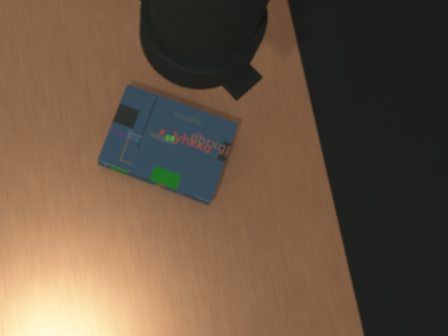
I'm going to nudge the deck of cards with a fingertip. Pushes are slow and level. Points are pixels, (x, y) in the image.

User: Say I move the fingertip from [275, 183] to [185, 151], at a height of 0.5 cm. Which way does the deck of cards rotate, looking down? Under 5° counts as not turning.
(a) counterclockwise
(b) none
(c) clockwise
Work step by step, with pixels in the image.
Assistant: In the image, it goes mostly left.
The center of mass is at [167, 144].
The push's line passes through the center of mass.
Pushing left, through the center of mass, slides it with almost no turn.
Answer: b
